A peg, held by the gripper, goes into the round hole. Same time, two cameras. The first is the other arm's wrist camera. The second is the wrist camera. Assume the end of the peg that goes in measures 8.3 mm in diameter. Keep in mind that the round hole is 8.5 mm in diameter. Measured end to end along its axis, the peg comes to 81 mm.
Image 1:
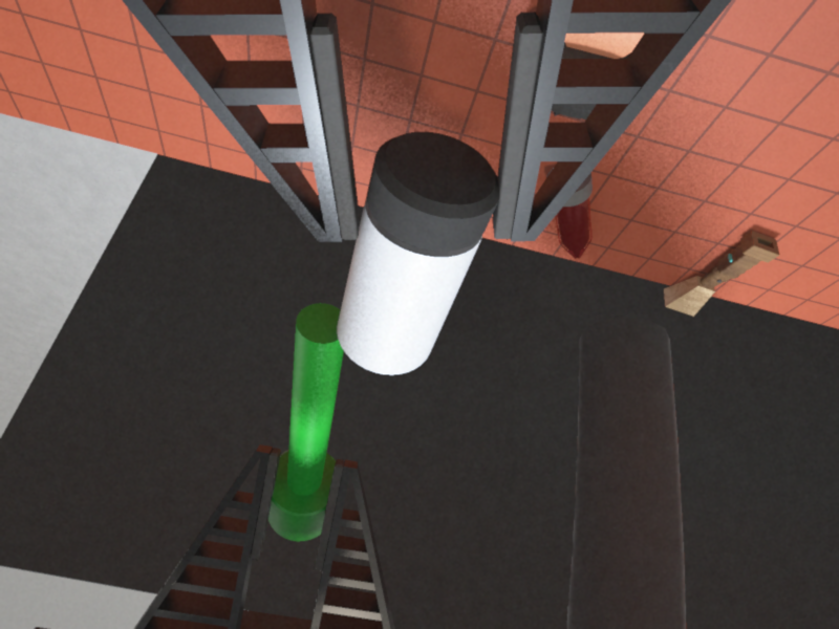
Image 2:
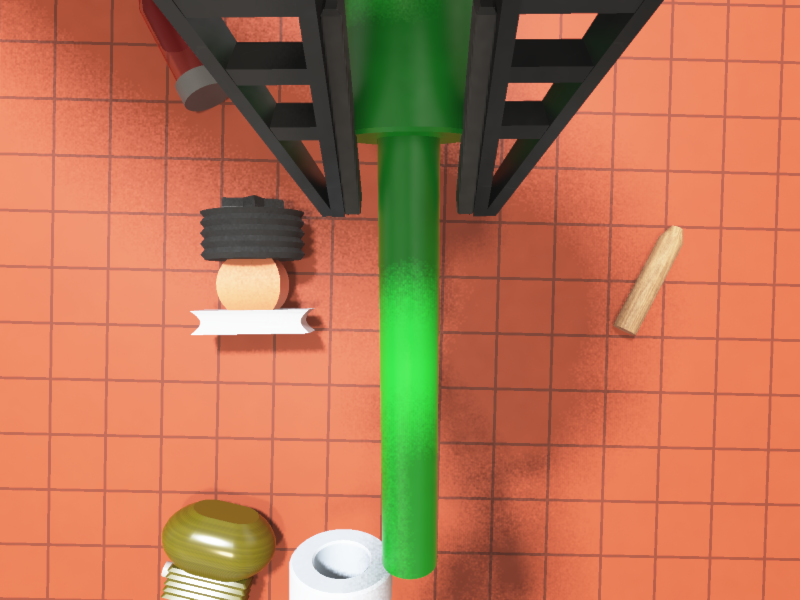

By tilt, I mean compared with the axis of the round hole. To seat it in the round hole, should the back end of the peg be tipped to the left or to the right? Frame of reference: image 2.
right

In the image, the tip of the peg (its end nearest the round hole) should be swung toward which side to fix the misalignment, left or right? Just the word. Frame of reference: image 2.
left
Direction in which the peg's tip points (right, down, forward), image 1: [0.20, -0.63, -0.75]
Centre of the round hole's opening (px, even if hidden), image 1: (385,334)
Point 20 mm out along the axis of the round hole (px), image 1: (364,396)
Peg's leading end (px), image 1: (322,322)
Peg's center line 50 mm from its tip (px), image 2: (408,231)
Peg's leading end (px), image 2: (409,560)
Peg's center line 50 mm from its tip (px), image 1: (307,457)
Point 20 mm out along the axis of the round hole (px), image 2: (344,436)
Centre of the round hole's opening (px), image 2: (341,558)
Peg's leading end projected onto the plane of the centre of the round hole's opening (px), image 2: (409,562)
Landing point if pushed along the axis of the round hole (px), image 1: (322,321)
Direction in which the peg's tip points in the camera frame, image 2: [0.01, 0.98, 0.18]
